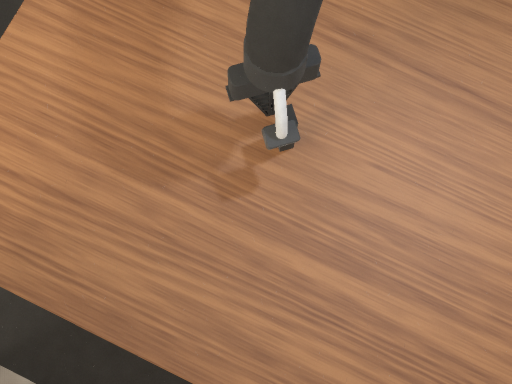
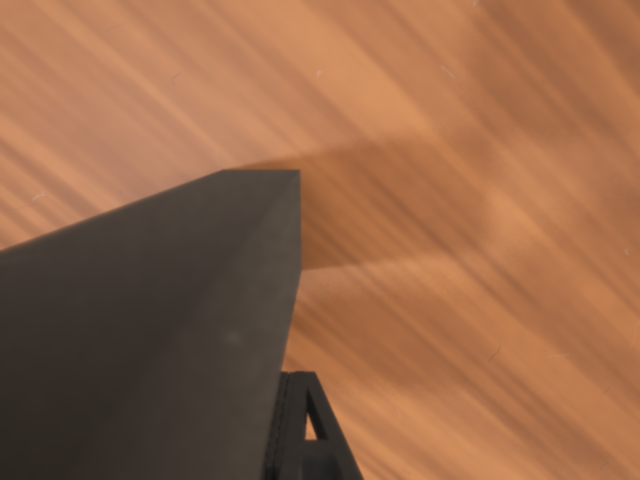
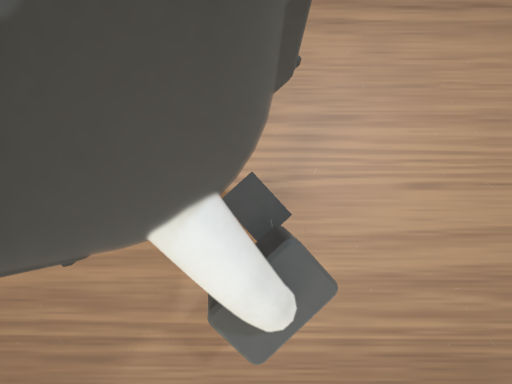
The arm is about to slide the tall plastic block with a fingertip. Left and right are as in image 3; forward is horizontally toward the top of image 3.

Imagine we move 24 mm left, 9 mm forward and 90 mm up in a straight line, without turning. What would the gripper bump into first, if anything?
Nothing
